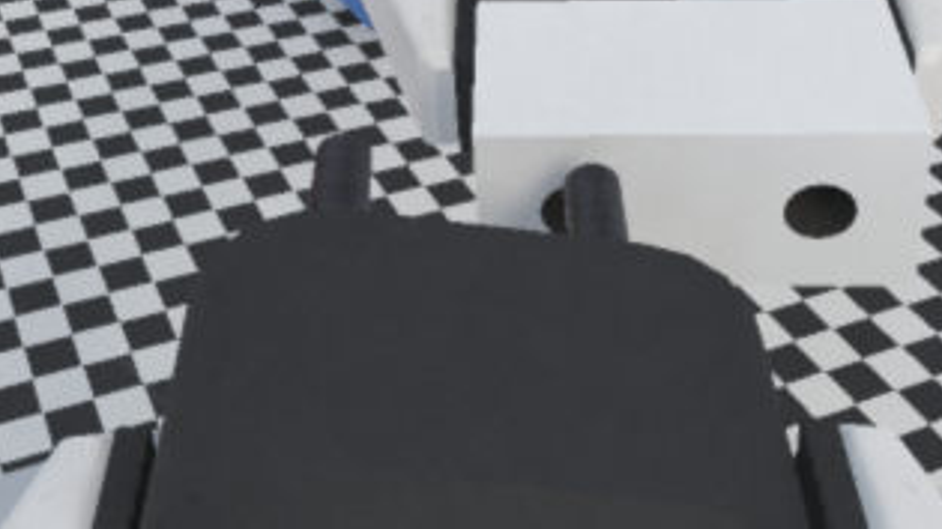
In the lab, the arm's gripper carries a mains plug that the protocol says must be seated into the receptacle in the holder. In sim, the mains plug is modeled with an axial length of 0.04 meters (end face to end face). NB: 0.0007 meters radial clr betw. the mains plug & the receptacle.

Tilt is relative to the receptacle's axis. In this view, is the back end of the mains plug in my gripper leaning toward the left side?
No
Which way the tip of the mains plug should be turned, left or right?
It should be turned to the right.
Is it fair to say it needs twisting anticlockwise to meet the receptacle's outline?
Yes
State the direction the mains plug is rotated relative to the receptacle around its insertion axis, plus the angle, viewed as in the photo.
clockwise, 11°
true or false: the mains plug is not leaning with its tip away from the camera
false
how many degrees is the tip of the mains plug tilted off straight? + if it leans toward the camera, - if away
-3°
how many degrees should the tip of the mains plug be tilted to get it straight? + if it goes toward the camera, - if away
+3°
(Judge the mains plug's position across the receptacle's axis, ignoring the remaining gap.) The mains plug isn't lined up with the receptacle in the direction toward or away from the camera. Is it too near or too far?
Too near
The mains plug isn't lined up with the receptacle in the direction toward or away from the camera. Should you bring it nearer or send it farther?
Farther
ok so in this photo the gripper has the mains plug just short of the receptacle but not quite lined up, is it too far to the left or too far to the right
too far to the left
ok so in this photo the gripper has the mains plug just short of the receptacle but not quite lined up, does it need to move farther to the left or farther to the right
farther to the right
